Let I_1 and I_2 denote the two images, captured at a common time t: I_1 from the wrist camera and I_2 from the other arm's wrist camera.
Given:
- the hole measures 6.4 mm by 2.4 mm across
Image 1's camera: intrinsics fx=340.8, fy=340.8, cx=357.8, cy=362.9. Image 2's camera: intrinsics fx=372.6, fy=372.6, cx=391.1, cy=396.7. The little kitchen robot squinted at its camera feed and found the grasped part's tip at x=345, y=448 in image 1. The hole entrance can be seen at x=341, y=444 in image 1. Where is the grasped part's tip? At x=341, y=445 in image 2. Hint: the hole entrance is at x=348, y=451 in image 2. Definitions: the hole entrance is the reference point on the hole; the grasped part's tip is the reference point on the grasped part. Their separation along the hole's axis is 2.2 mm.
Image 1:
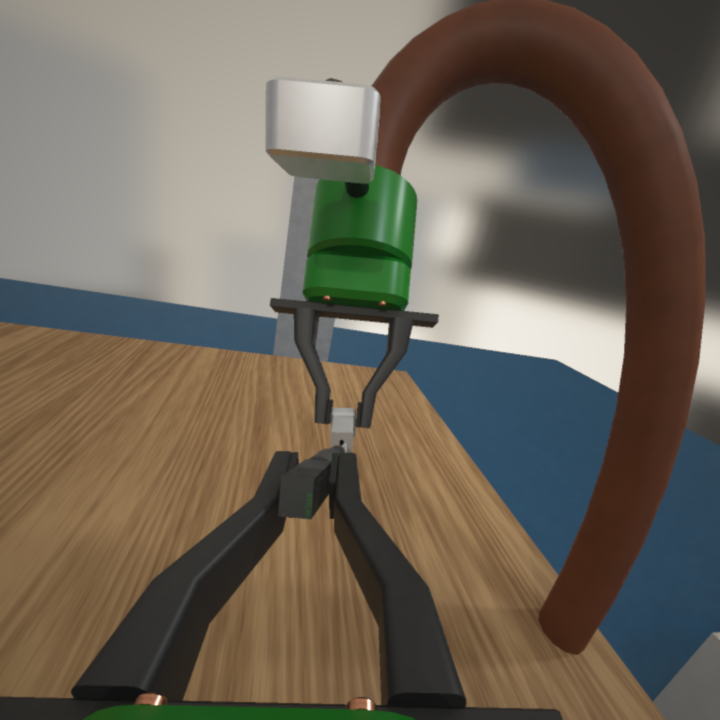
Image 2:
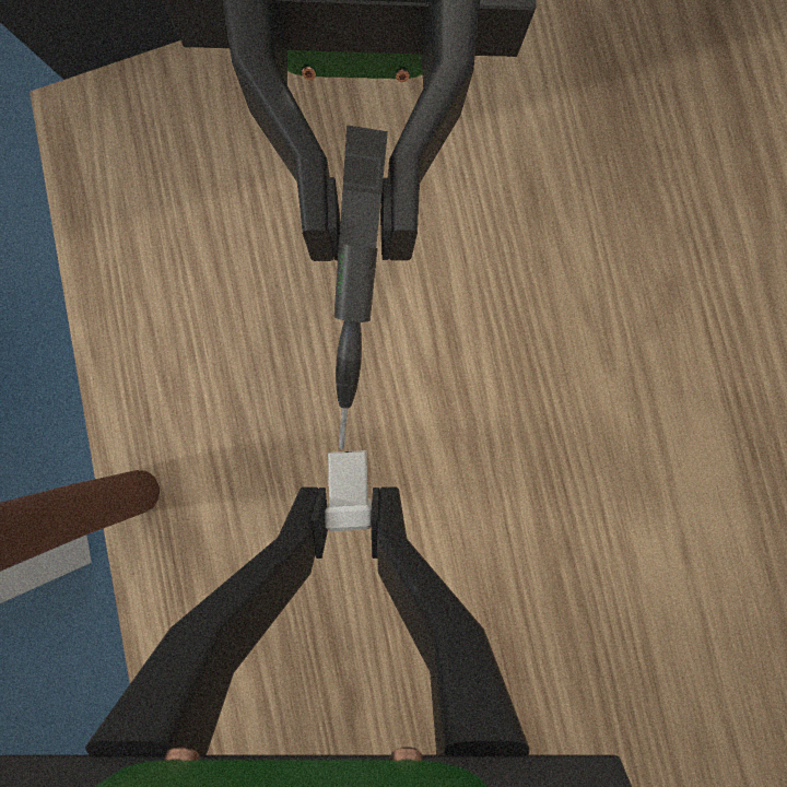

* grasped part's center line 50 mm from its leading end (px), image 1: x=327, y=465
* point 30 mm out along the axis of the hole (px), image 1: x=338, y=481
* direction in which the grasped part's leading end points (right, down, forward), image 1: [0.12, 0.09, 0.99]
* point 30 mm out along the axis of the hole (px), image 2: x=346, y=370
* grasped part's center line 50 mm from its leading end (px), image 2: x=353, y=308
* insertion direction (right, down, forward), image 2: [0.04, 0.99, -0.10]
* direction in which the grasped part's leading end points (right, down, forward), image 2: [-0.12, 0.92, 0.38]
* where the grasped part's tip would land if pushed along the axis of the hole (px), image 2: x=342, y=452
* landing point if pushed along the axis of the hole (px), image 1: x=345, y=445
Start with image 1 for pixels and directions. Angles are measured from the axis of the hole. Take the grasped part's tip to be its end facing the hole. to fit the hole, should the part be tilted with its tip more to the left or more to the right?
left
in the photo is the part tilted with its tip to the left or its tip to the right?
right
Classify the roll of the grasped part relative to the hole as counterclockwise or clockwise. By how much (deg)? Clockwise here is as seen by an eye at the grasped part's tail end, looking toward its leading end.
Can't tell exactly from this view: probably between 17 deg clockwise and 11 deg counterclockwise. A closer look or another angle would help.
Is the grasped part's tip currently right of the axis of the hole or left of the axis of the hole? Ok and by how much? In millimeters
right, 2.4 mm
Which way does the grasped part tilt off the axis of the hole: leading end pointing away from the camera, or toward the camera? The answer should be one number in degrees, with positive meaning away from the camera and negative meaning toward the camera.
29
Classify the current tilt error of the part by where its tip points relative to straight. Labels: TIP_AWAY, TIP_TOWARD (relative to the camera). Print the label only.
TIP_AWAY
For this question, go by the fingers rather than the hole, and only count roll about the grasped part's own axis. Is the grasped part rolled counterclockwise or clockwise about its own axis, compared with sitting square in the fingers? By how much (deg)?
Unclear from this view: probably between 9 deg clockwise and 20 deg counterclockwise. A closer look or another angle would help.
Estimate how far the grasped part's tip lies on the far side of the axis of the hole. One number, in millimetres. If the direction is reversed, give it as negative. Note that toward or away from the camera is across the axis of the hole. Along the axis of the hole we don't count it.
0.8
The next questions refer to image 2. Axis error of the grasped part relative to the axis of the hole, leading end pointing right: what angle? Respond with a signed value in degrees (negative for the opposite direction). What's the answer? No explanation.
-6
